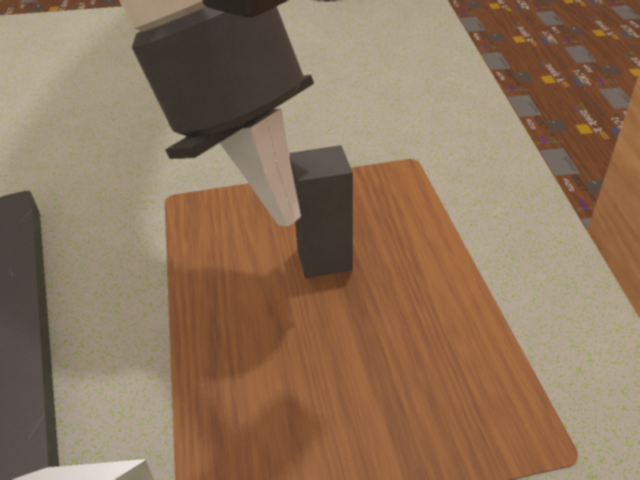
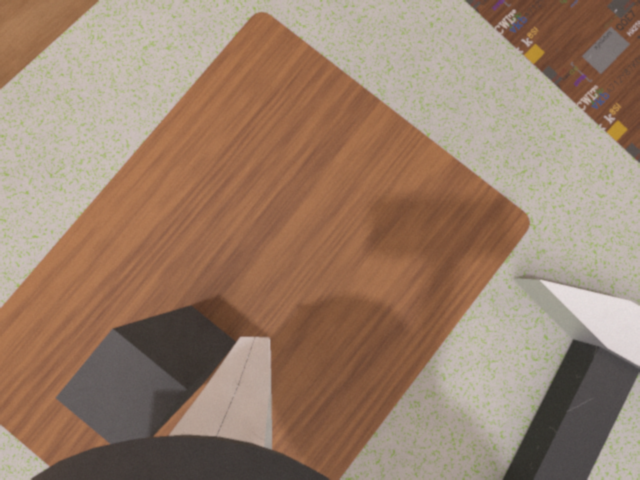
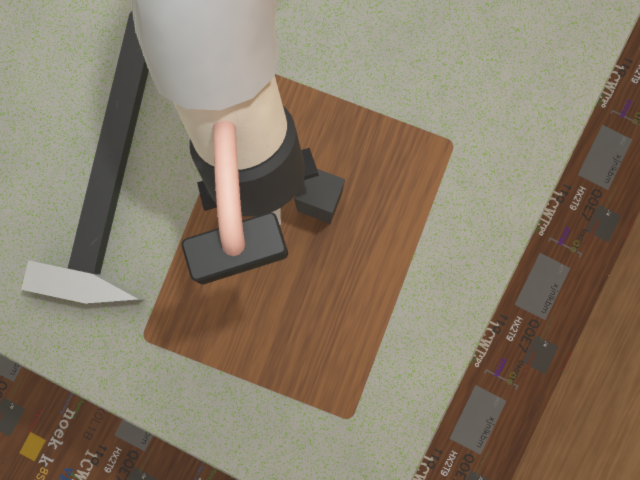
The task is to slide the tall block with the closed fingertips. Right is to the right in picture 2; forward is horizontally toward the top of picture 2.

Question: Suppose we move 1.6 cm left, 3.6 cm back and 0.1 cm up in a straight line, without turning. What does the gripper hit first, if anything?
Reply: Nothing
